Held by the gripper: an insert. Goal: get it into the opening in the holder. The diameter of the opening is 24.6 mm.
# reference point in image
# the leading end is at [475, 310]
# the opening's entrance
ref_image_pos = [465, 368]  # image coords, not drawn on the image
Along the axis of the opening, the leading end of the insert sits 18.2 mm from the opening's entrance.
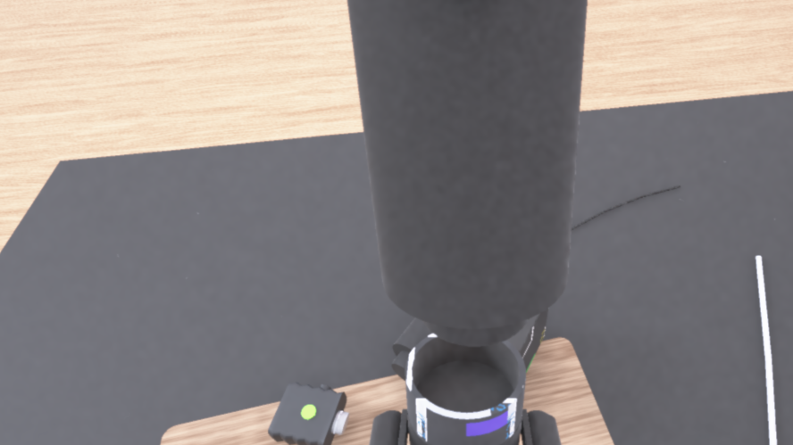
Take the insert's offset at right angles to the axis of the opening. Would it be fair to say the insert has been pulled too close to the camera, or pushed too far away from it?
pulled
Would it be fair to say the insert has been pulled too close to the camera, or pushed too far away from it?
pulled
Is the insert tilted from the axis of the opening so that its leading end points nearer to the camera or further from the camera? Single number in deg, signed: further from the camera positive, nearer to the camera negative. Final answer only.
-2
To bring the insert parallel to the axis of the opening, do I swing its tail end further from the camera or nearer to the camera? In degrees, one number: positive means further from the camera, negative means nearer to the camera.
-2
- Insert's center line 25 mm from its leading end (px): [472, 202]
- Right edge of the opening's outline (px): [519, 370]
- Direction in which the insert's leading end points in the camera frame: [0.04, 0.89, 0.45]
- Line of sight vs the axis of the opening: 44 deg
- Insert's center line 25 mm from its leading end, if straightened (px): [478, 204]
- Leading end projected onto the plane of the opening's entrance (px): [473, 372]
